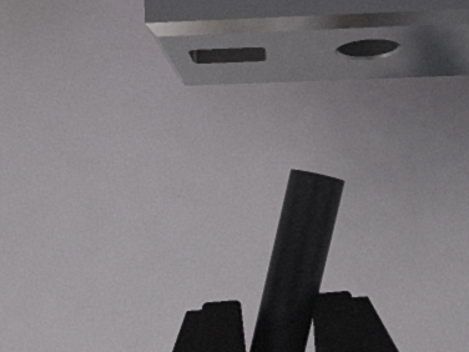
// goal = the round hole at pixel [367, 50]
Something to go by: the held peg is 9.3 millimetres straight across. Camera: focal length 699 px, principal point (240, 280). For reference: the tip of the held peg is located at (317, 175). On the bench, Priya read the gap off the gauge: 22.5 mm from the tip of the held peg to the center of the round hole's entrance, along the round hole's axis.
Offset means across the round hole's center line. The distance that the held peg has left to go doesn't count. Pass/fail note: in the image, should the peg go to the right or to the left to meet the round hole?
To the right
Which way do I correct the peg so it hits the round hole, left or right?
right
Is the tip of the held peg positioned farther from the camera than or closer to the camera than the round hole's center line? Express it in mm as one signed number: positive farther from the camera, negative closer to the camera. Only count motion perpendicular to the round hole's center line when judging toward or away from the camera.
-6.7
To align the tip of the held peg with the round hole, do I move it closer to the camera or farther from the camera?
Farther
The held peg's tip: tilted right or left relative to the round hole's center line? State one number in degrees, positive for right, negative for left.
14
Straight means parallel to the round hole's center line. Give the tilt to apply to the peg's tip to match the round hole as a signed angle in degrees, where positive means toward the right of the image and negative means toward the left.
-14°
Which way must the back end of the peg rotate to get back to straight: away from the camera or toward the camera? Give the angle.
Toward the camera, 3°
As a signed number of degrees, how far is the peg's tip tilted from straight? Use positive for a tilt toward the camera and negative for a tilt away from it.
+3°
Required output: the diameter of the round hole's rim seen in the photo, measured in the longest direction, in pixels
61 px
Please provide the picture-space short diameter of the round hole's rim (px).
19 px
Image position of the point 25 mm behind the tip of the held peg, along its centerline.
(284, 319)
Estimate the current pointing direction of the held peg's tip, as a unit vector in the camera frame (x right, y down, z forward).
[0.22, -0.97, -0.10]
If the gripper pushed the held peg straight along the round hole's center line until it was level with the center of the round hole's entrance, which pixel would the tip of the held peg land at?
(315, 40)
